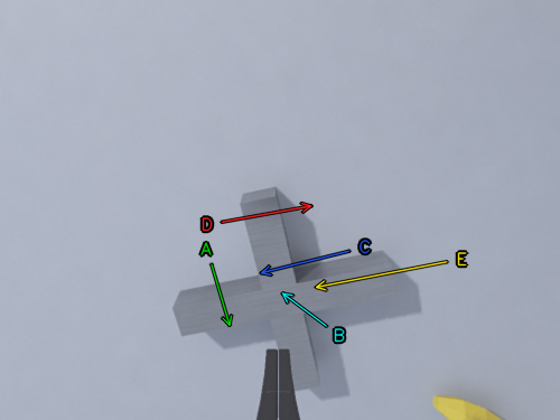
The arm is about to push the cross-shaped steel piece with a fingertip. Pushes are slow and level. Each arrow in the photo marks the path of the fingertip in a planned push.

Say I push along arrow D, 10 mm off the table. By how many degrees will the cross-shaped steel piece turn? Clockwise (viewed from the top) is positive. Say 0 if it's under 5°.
30

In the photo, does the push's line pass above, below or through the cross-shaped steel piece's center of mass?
Above it

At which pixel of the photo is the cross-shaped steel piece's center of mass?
(282, 293)

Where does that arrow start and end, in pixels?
From (221, 222) to (310, 206)
